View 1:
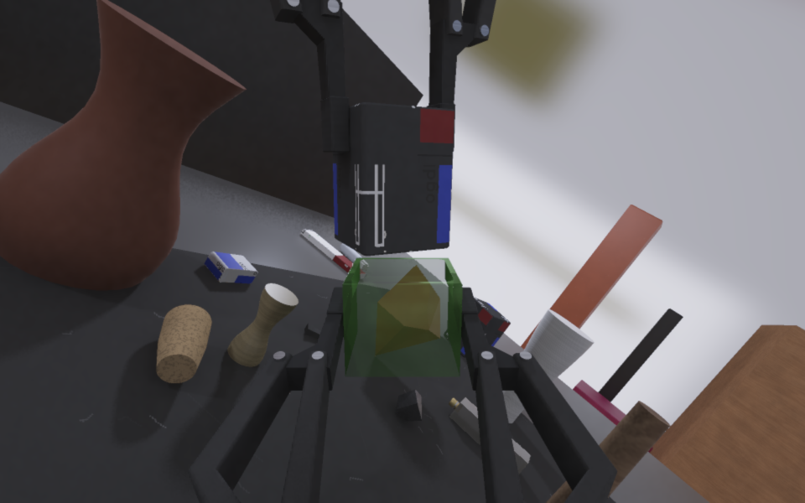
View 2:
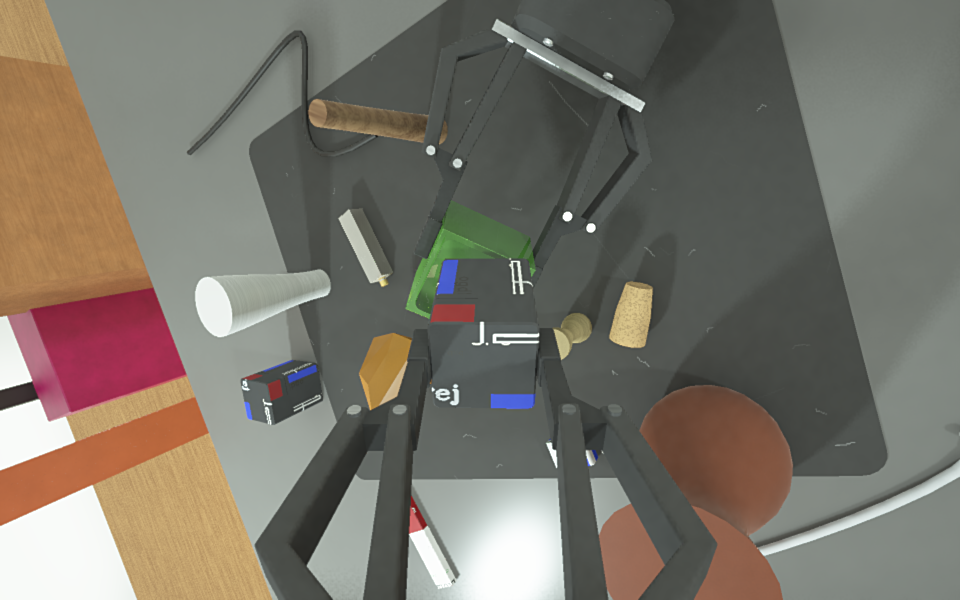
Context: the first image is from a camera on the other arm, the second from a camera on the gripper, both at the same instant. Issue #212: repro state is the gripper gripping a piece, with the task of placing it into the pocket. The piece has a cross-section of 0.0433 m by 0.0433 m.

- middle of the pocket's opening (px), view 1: (402, 269)
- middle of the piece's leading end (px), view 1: (389, 243)
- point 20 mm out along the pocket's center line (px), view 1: (402, 230)
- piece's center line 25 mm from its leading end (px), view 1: (390, 191)
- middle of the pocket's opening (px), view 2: (468, 290)
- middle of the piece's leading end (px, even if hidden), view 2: (485, 296)
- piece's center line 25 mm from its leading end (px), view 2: (484, 321)
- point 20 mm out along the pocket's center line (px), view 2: (467, 309)
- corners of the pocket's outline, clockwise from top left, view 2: (446, 236), (527, 272), (488, 338), (412, 306)
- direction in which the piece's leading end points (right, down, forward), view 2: [0.02, -0.49, 0.87]
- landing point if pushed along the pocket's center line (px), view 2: (485, 282)
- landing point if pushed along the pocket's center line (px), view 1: (389, 273)
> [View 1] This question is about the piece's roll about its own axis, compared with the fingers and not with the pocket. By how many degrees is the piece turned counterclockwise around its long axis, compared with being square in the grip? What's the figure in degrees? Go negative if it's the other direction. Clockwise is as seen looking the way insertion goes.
0
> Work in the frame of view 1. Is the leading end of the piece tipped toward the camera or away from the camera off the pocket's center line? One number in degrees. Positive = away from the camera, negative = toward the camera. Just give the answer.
+1
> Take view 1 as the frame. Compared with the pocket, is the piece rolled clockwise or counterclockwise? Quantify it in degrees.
26 degrees counterclockwise
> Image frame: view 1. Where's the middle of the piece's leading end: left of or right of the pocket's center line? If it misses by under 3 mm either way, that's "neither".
left
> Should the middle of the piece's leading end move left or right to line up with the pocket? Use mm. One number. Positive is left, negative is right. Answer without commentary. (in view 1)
-6.3
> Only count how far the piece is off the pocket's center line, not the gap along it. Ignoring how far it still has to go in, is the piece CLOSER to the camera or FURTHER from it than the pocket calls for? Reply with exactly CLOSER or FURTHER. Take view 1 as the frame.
CLOSER
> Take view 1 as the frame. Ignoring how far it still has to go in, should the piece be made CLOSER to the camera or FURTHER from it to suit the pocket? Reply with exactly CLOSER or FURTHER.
FURTHER
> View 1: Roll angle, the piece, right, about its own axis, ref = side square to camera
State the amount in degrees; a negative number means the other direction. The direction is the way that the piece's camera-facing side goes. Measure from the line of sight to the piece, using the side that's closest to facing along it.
+25
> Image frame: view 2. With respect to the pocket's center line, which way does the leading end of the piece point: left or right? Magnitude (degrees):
0 degrees
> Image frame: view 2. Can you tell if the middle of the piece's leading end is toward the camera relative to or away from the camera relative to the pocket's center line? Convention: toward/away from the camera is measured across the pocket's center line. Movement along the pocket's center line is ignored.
toward
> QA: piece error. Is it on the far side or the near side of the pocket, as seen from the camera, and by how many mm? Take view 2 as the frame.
Near side, 5.6 mm
